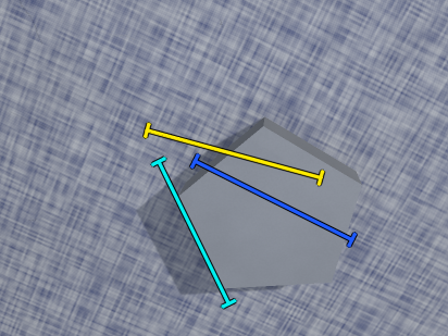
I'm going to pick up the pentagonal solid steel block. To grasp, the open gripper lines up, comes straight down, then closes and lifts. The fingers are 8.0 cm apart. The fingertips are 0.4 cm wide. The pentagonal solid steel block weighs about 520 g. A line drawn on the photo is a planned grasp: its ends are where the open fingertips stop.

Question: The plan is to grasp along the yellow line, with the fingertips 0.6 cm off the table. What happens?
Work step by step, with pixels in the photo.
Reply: Open fingertips: [147, 130] and [320, 177]
Way in: a finger hits the pentagonal solid steel block at [321, 190].
Answer: A finger hits the pentagonal solid steel block on the way in.
